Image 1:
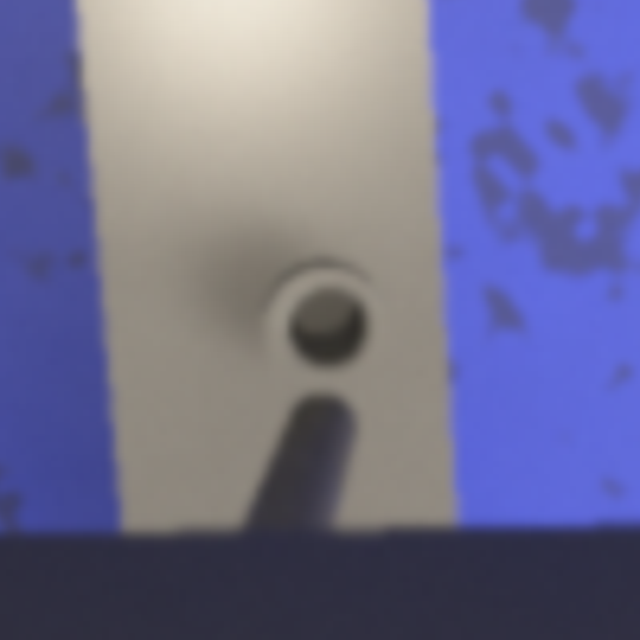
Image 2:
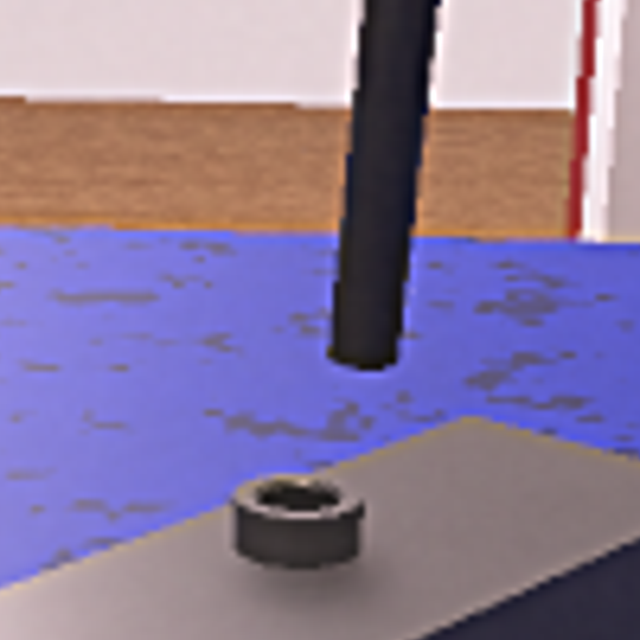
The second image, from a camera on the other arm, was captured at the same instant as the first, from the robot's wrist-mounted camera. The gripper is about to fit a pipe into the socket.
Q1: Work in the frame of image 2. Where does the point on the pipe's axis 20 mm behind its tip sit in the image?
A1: [385, 147]

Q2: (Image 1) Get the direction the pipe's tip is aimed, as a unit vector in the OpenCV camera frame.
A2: [0.12, -0.12, 0.99]

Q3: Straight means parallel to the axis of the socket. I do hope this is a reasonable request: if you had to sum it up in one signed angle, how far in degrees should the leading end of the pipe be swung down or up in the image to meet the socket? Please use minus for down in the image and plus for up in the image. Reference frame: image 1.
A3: +2°

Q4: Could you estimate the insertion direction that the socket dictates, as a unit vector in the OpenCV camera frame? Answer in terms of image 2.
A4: [-0.01, 0.88, 0.48]

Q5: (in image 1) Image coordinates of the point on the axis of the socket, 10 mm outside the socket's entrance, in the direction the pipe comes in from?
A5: [331, 348]

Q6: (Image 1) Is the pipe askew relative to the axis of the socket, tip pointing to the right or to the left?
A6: Right

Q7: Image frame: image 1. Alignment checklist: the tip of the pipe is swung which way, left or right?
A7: right

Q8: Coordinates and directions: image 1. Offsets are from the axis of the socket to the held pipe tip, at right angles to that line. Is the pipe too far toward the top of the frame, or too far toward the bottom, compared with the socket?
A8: Too far toward the bottom

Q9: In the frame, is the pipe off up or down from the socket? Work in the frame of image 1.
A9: down

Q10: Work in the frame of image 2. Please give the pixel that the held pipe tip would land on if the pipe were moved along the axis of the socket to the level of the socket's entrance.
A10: [357, 480]

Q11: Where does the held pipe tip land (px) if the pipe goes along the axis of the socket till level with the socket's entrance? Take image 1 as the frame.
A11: [317, 397]

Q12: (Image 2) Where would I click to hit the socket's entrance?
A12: [298, 495]

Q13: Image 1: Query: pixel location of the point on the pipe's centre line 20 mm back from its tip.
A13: [306, 475]

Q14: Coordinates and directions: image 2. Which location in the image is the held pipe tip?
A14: [363, 356]

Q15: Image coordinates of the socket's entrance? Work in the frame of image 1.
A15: [326, 328]

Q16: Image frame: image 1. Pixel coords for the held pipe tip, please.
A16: [322, 426]

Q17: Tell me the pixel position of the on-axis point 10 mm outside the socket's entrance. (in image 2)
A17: [302, 393]
